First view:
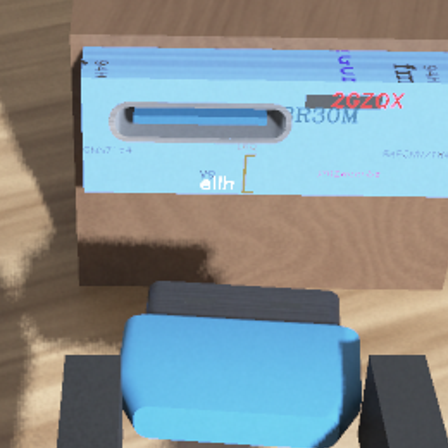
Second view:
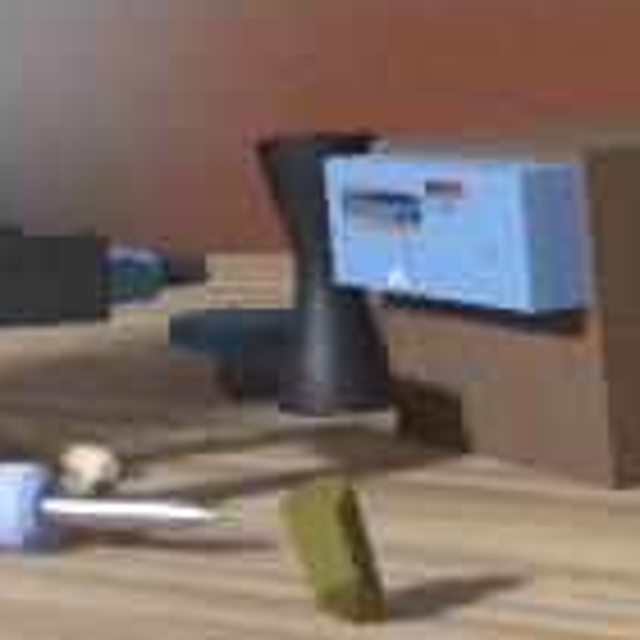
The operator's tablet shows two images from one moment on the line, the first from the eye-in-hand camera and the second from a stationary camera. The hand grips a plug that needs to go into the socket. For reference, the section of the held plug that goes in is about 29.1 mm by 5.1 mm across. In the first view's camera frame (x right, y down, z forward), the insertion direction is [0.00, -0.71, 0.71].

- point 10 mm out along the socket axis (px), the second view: (329, 214)
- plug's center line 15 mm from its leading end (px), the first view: (239, 364)
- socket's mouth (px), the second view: (380, 208)
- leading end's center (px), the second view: (181, 264)
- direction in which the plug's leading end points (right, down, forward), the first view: [0.09, -0.71, 0.69]
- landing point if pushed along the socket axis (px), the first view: (231, 147)
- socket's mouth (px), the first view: (200, 123)
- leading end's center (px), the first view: (243, 297)

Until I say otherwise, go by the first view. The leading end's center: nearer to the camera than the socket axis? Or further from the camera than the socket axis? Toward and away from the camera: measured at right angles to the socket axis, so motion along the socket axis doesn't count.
further

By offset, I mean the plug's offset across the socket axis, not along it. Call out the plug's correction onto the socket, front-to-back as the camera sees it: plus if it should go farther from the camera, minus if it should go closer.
-5 mm

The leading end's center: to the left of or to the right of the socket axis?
right

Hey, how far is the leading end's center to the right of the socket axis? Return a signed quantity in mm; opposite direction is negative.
5
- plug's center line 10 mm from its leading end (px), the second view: (126, 271)
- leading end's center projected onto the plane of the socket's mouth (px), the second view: (397, 237)

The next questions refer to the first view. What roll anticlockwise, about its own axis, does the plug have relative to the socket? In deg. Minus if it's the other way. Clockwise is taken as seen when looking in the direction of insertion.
1
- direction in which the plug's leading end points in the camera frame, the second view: [0.97, -0.10, 0.22]

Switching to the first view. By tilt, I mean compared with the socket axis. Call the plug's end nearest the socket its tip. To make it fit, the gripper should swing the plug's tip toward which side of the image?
Left
